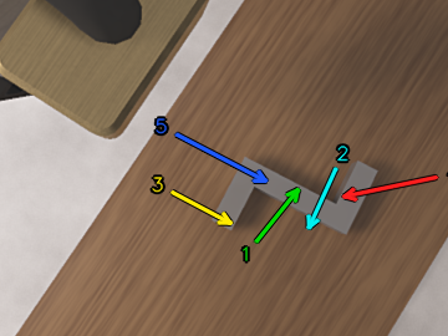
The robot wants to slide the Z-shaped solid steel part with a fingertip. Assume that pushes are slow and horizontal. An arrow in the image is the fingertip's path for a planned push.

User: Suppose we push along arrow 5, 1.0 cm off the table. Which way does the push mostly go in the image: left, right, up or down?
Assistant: right

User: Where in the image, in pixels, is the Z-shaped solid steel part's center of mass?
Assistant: (293, 195)

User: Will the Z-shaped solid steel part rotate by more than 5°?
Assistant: No.
